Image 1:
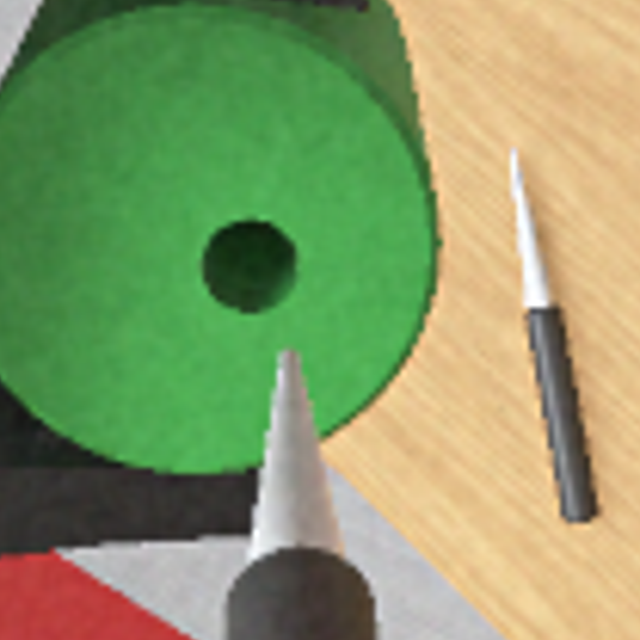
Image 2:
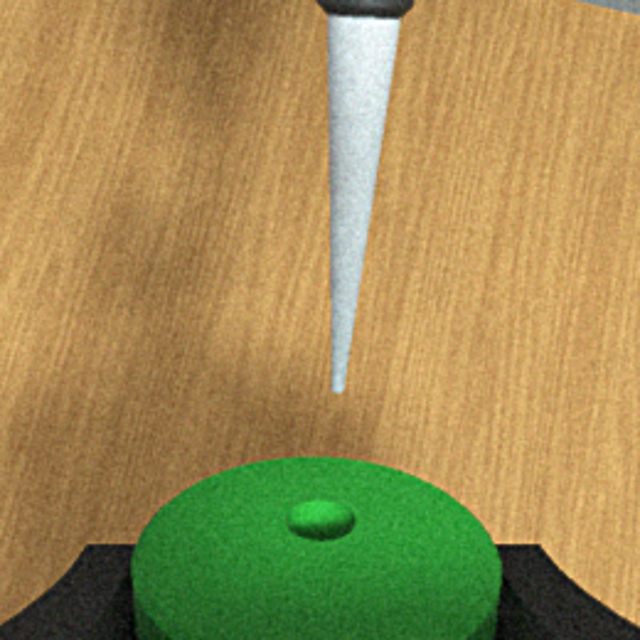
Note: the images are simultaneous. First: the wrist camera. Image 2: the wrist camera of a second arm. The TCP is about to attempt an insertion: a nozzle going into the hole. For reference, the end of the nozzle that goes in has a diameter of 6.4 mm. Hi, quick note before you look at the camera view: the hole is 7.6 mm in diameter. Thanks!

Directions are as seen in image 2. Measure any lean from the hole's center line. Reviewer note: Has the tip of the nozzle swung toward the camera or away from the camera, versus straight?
The tip has swung 2° toward the camera.
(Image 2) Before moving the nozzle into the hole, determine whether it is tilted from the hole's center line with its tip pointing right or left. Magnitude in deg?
left, 2°
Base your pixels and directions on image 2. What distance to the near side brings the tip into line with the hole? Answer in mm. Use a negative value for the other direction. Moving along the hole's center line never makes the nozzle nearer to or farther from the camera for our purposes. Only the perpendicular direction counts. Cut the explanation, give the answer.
+3.4
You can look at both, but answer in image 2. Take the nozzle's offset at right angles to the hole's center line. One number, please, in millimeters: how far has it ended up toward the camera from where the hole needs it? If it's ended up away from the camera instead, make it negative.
-3.4 mm
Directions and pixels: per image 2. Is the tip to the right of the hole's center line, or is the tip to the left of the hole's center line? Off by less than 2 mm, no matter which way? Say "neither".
neither
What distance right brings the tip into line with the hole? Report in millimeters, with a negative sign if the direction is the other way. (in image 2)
-1.5
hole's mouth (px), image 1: [250, 266]
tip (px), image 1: [289, 356]
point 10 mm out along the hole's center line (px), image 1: [247, 310]
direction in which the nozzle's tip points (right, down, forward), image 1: [-0.03, -0.37, 0.93]
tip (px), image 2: [337, 390]
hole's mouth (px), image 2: [320, 520]
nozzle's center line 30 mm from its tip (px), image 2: [358, 87]
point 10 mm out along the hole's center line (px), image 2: [322, 438]
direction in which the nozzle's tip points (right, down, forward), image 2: [-0.04, 0.91, 0.42]
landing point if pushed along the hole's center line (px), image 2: [334, 503]
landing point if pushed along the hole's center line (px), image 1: [290, 293]
